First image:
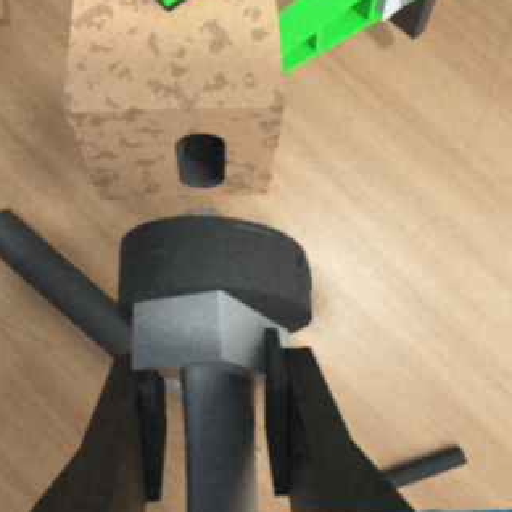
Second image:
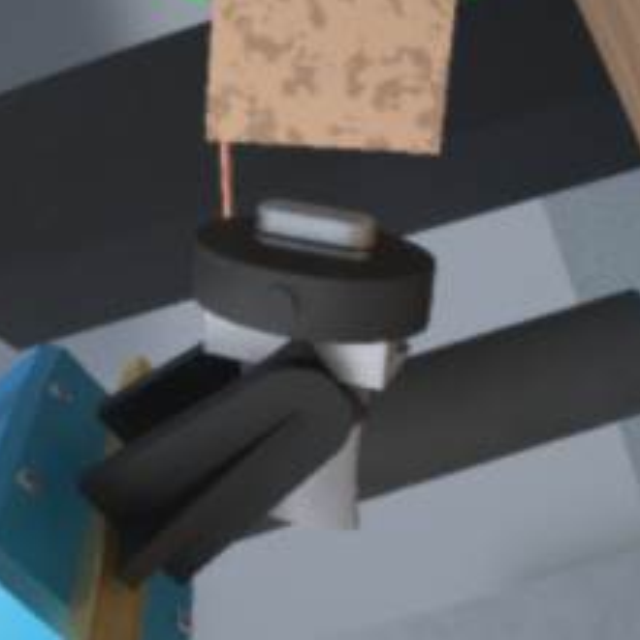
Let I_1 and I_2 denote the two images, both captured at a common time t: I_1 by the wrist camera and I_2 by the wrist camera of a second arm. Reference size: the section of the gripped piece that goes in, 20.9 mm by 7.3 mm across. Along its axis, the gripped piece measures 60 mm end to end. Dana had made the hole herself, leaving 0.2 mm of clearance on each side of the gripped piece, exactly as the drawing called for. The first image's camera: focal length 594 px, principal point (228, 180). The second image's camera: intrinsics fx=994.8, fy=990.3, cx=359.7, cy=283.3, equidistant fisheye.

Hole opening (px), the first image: (201, 163)
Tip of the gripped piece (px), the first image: (216, 227)
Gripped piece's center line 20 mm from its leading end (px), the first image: (219, 336)
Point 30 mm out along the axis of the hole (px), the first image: (204, 314)
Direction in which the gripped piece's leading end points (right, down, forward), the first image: [-0.04, -0.90, 0.44]
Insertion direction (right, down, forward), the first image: [-0.04, -0.90, 0.44]
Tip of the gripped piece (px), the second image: (316, 211)
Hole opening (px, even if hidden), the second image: (327, 127)
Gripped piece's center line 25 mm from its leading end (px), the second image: (306, 345)
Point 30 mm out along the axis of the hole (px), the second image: (314, 293)
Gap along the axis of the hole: 14.1 mm
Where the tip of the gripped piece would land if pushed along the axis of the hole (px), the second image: (322, 130)
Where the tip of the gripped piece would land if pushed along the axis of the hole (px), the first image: (214, 160)
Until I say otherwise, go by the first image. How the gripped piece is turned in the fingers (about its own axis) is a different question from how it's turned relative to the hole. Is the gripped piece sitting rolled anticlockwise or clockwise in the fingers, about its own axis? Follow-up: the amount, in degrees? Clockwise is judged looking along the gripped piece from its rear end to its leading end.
24° anticlockwise
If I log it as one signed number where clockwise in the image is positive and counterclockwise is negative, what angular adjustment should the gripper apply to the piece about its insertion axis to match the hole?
24°
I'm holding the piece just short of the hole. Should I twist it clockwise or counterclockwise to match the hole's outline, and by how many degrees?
Clockwise, 24 degrees.
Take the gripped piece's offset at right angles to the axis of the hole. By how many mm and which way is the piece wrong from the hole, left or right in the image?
2.6 mm right
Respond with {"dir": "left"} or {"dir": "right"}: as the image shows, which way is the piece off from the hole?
{"dir": "right"}
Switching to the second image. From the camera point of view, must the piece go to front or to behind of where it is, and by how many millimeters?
To behind, 2.7 mm
